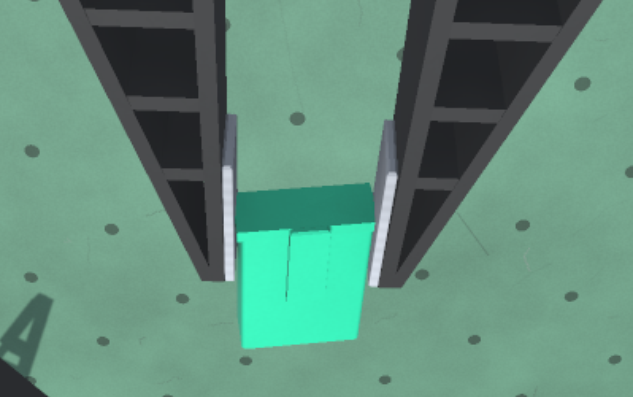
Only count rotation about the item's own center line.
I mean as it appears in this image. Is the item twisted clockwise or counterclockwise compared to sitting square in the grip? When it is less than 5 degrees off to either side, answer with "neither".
Counterclockwise

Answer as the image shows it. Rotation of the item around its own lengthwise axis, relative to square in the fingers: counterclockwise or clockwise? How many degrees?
9 degrees counterclockwise

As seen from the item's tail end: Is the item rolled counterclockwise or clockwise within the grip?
Counterclockwise

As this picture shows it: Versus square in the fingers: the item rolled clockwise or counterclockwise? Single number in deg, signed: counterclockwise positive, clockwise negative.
9
